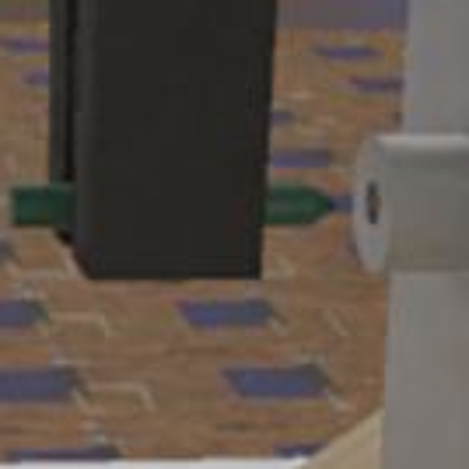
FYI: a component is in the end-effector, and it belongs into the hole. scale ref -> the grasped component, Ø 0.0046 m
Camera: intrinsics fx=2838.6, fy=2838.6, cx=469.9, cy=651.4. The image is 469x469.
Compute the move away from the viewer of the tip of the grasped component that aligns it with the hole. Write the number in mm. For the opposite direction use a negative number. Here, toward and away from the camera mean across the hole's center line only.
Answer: 0

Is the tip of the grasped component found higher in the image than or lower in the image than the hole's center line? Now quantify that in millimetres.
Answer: 0 mm
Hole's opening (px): (372,203)
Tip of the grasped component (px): (333,205)
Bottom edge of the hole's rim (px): (372,227)
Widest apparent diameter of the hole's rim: 48 px
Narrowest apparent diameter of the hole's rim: 14 px
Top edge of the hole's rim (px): (372,179)
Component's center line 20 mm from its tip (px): (150,205)
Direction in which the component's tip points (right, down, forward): [0.95, -0.05, 0.32]
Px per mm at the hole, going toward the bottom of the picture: 9.4
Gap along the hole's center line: 4 mm
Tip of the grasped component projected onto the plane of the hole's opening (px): (372,205)
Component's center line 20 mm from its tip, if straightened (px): (149,205)
